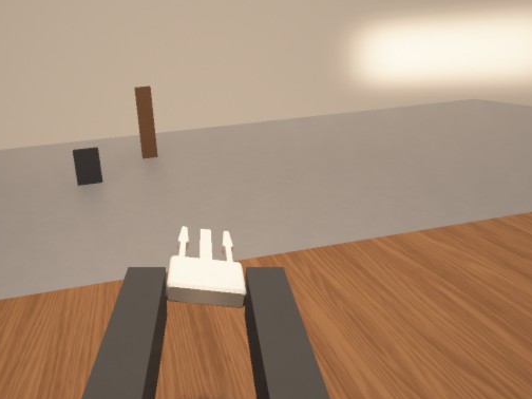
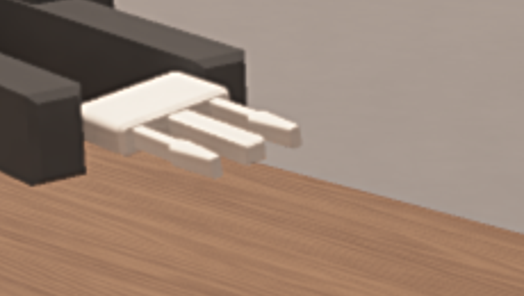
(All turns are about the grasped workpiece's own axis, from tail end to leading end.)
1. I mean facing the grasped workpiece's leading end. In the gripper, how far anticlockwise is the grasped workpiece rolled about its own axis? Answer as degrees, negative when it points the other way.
+7
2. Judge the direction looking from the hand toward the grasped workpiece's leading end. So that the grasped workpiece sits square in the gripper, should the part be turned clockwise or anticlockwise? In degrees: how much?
anticlockwise, 7°
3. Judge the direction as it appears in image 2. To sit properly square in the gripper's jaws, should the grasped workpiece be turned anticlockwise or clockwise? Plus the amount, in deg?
clockwise, 7°
